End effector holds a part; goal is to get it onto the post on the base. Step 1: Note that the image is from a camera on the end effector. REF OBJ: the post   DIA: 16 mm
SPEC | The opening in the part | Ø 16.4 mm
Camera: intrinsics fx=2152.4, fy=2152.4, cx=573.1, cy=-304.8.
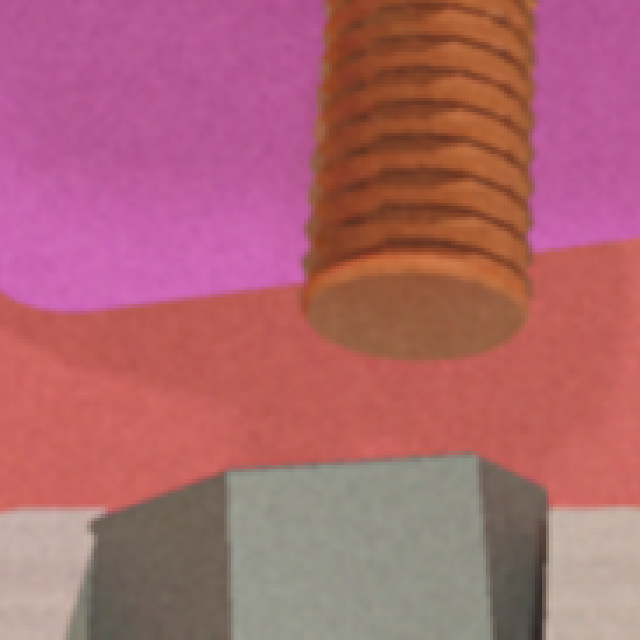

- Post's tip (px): (414, 318)
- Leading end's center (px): (324, 500)
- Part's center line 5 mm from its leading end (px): (328, 584)
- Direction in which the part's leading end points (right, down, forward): [-0.11, -0.86, 0.50]
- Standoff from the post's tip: 11.6 mm
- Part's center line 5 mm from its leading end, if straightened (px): (317, 581)
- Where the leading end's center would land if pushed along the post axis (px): (337, 328)

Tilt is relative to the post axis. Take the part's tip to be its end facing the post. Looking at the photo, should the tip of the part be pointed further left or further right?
It should be pointed further right.

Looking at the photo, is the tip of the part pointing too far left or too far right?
It's pointing too far left.

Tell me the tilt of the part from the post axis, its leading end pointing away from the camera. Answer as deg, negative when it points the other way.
-9

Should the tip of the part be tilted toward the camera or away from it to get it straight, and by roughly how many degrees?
Away from the camera, 9°

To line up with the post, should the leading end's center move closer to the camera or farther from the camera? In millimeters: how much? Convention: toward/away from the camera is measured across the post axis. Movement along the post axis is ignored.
2.1 mm closer
